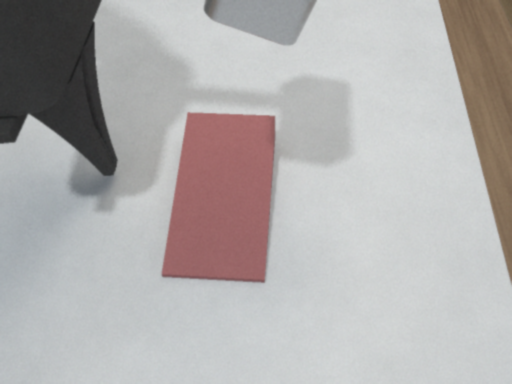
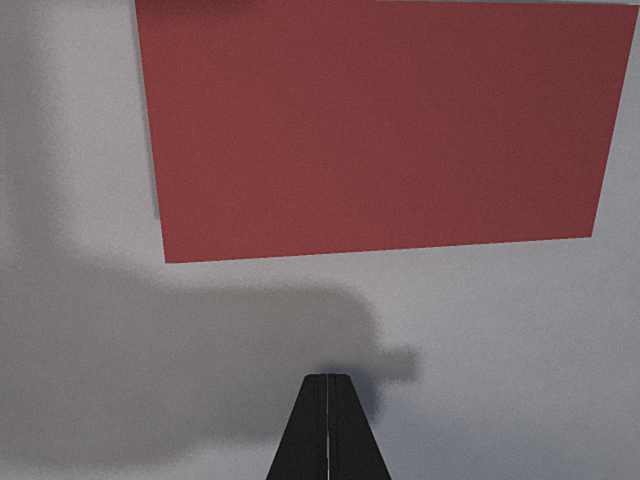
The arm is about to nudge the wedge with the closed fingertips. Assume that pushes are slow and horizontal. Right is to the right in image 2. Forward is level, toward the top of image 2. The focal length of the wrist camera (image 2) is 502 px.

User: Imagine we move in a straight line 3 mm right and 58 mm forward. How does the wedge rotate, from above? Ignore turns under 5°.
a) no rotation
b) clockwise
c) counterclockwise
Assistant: a
